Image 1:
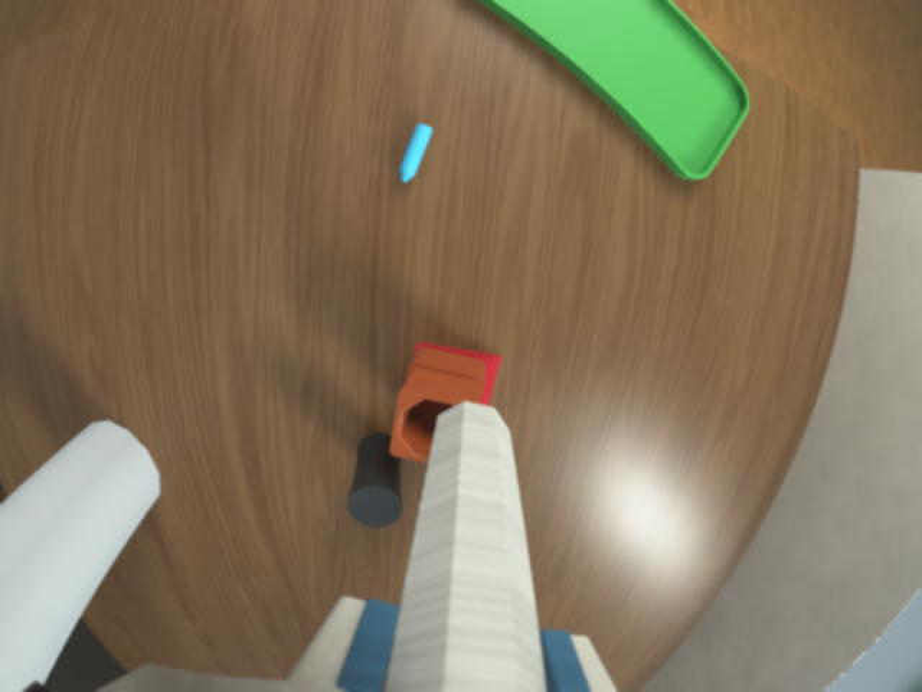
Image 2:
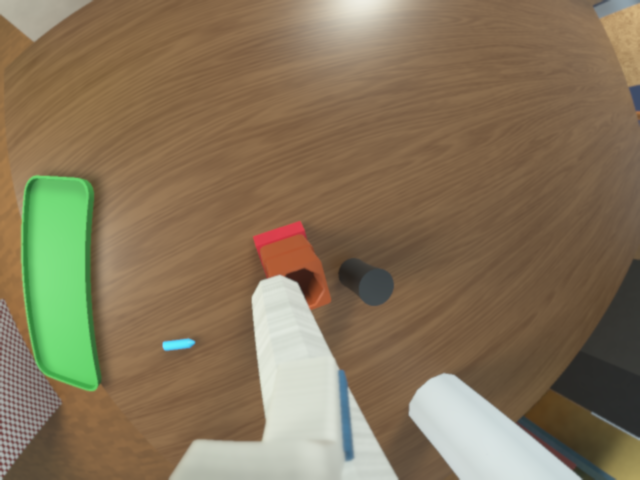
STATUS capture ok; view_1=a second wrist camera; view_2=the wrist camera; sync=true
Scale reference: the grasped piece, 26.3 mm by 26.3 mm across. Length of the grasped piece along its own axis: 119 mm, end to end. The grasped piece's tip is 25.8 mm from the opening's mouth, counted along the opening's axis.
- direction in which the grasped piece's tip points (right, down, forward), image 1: [0.03, -0.27, 0.96]

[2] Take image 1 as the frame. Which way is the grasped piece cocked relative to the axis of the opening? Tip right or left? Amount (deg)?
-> left, 2 degrees

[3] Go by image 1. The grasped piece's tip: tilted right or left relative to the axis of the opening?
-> left
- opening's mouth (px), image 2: (301, 290)
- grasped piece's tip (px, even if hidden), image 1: (470, 434)
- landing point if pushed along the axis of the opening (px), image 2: (271, 279)
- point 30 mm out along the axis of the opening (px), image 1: (421, 468)
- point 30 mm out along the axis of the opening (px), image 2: (313, 312)
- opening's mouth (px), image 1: (432, 431)
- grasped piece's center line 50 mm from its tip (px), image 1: (468, 524)

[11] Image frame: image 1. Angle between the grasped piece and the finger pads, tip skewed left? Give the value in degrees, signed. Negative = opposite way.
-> 2
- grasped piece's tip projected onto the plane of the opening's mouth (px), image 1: (473, 405)
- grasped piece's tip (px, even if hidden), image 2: (277, 297)

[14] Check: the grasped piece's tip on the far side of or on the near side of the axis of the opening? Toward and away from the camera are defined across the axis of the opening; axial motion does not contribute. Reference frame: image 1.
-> near side

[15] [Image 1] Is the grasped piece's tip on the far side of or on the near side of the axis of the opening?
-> near side

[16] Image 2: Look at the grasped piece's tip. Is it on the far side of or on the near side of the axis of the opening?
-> near side

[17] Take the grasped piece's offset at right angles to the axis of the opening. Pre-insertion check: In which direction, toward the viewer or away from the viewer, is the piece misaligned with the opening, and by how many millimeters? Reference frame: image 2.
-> Toward the viewer, 16 mm

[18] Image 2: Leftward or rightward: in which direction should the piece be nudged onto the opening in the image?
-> Rightward

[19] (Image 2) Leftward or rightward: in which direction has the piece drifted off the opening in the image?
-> Leftward
